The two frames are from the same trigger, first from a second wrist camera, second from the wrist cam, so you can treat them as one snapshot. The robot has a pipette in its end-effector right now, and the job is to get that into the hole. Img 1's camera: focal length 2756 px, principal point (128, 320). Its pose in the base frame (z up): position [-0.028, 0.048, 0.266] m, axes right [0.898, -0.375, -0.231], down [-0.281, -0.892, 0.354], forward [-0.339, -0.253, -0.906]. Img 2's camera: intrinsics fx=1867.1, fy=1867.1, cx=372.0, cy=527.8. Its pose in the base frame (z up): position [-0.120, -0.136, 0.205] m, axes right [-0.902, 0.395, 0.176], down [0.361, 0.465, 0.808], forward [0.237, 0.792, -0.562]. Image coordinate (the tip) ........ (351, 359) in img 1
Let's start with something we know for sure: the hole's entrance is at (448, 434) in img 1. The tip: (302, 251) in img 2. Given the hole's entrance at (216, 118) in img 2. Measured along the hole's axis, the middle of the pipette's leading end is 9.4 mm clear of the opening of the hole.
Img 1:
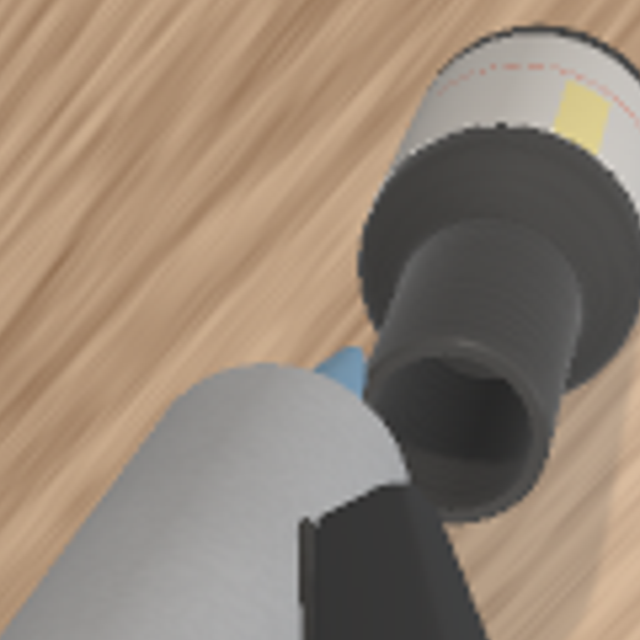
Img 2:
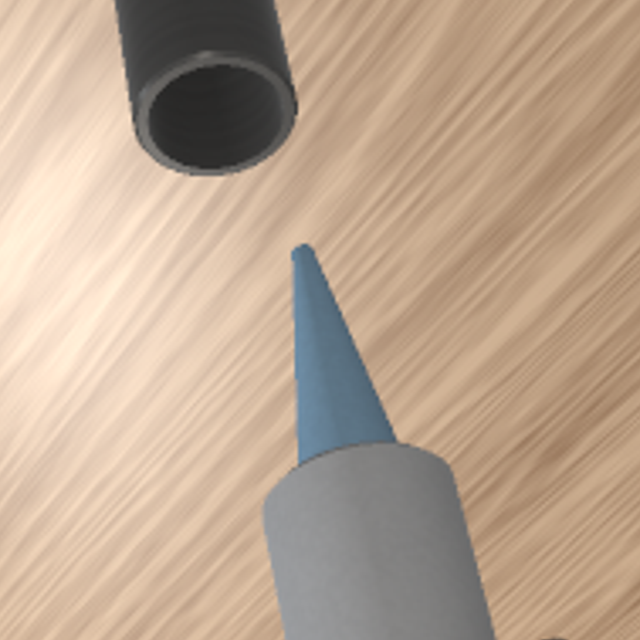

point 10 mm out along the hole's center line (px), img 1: (430, 487)
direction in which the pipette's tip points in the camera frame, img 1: [0.25, -0.29, 0.93]
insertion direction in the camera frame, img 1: [0.23, -0.35, 0.91]
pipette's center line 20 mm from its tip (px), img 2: (341, 423)
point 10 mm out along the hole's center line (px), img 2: (230, 194)
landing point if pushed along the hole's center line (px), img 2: (287, 181)
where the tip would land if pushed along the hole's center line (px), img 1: (371, 313)
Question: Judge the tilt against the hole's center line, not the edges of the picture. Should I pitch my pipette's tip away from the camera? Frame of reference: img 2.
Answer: Yes.
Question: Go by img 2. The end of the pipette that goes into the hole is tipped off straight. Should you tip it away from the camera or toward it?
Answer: away
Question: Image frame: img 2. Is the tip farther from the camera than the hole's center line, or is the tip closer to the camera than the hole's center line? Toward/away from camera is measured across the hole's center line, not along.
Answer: farther
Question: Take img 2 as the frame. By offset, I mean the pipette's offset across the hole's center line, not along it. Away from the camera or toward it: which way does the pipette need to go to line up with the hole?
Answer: toward
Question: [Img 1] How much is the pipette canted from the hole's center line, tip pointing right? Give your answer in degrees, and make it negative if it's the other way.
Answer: +2
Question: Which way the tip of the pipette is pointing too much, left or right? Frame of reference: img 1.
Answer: It points too much to the right.
